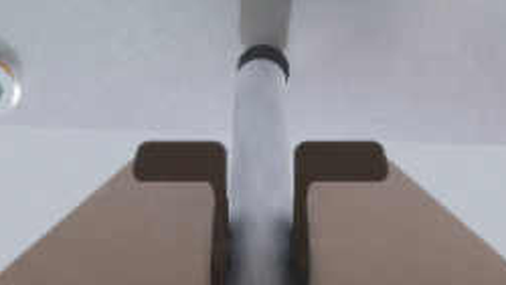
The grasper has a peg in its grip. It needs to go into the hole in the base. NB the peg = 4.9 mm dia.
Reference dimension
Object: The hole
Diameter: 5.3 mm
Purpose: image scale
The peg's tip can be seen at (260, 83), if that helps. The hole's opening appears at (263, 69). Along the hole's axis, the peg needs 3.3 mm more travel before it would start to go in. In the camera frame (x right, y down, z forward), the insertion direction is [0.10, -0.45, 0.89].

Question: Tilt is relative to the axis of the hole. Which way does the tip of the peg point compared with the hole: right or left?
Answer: Left
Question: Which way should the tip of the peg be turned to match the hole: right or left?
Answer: Right
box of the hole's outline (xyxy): [237, 44, 289, 94]
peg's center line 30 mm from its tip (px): (260, 225)
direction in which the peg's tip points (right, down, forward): [0.00, -0.46, 0.89]
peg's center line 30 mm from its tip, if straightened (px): (219, 220)
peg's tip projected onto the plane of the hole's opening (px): (264, 71)
